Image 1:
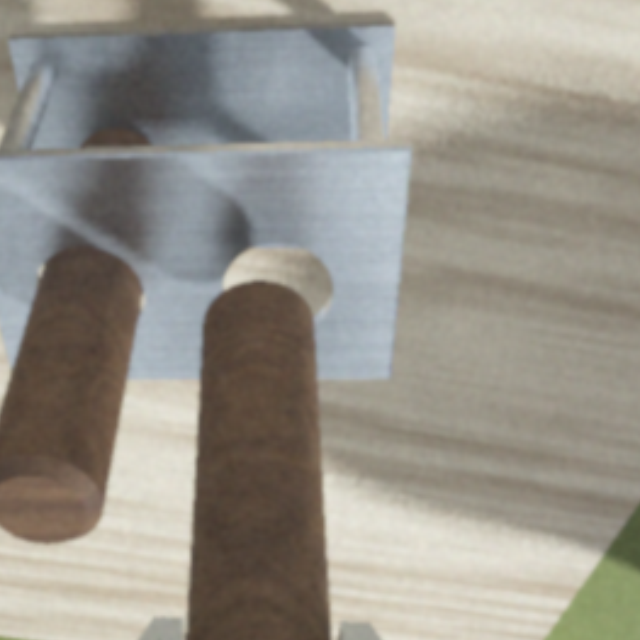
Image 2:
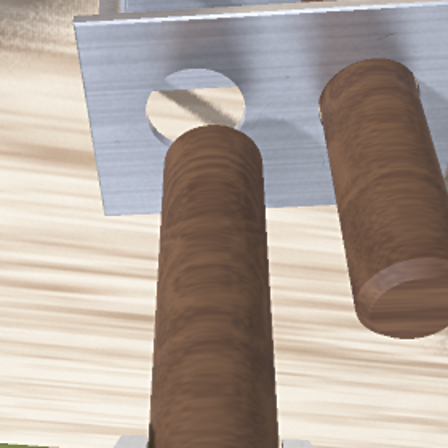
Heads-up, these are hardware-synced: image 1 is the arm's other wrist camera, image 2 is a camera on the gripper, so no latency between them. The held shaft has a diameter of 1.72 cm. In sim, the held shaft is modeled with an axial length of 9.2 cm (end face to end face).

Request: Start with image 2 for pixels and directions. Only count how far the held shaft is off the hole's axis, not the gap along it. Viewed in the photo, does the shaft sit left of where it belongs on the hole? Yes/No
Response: No
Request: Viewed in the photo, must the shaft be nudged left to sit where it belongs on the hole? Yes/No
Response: Yes
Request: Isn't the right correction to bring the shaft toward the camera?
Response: Yes
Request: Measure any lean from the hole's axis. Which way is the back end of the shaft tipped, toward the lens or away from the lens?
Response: Toward the lens
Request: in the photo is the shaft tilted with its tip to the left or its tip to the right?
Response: right
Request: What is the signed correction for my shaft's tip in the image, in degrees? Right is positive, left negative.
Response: -1.8°
